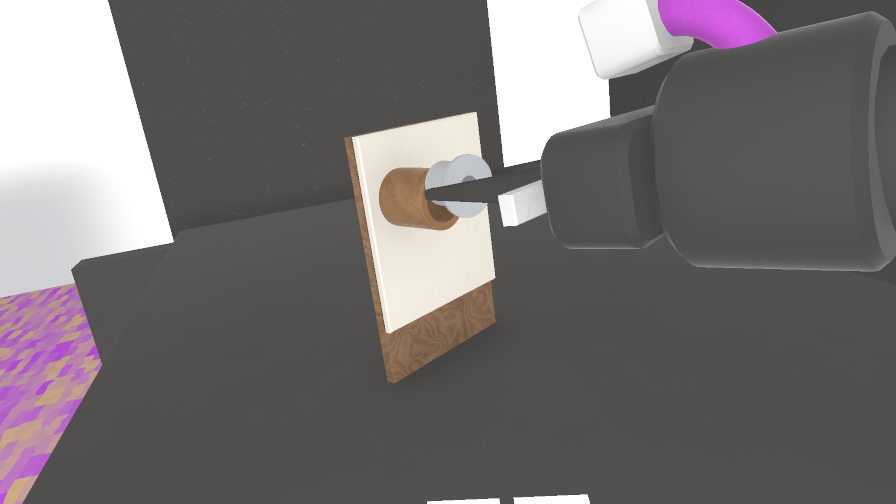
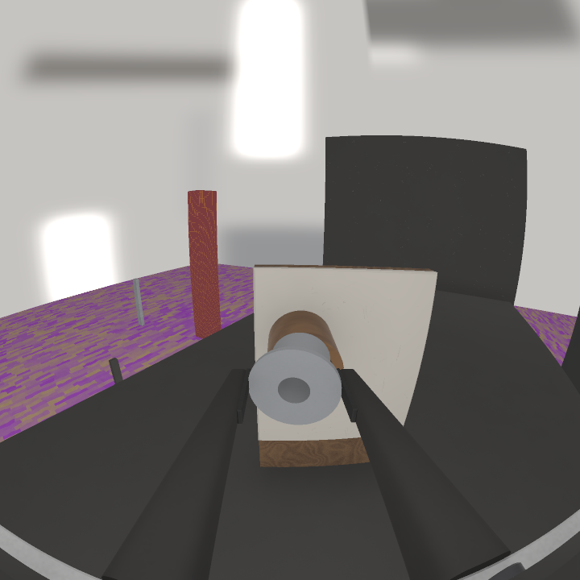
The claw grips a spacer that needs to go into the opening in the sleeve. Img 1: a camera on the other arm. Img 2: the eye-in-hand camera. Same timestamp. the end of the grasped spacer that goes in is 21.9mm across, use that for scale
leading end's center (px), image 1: [443, 182]
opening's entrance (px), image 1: [443, 199]
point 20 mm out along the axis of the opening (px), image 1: [473, 201]
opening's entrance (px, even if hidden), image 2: [305, 374]
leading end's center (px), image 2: [300, 359]
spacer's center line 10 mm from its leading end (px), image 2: [297, 373]
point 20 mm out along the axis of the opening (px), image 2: [309, 405]
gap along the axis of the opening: 4 mm
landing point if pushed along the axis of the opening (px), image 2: [300, 354]
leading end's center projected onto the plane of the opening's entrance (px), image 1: [437, 182]

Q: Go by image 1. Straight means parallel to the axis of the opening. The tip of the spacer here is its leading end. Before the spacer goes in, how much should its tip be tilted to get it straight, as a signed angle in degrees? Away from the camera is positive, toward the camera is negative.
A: -9.3°

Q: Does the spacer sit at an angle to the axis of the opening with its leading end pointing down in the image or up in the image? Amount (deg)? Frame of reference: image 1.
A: 3.7° up

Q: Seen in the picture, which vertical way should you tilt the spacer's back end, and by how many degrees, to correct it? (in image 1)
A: Up, 3.7°

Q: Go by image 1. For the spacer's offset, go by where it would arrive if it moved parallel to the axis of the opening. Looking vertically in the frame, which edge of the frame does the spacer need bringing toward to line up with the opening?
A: The bottom edge

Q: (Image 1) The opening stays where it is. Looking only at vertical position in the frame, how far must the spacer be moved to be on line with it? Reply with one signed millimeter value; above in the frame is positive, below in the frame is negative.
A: -8 mm

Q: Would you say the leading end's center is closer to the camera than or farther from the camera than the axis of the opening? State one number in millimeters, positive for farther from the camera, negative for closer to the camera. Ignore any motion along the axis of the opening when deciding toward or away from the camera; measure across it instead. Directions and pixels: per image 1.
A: -5

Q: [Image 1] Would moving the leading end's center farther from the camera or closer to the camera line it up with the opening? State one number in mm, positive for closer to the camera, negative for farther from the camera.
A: -5

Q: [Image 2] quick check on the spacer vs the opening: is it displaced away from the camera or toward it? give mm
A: toward the camera, 9 mm

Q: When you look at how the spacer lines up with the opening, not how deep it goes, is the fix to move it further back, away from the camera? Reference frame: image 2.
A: Yes
